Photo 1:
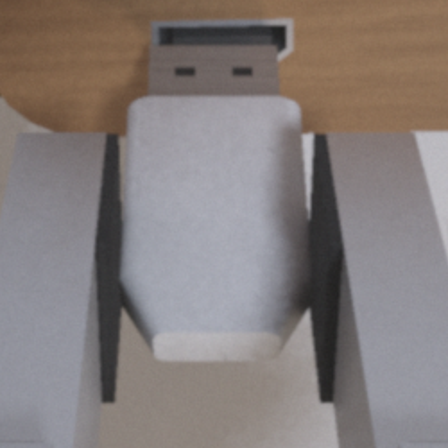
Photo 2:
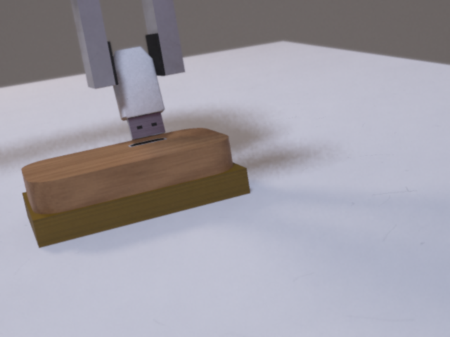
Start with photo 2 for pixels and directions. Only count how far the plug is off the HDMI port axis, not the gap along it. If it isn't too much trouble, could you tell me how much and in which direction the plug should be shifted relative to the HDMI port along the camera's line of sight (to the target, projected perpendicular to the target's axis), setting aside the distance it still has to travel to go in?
0.8 mm toward the camera
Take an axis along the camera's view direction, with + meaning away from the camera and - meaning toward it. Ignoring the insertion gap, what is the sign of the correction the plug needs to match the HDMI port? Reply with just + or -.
-
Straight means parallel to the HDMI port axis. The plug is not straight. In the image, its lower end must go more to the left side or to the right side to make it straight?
left
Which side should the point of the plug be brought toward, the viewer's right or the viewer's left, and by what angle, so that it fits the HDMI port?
The viewer's left, 3°
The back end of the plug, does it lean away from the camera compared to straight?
Yes
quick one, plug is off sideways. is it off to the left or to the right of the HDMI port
to the right
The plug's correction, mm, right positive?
-0.9 mm
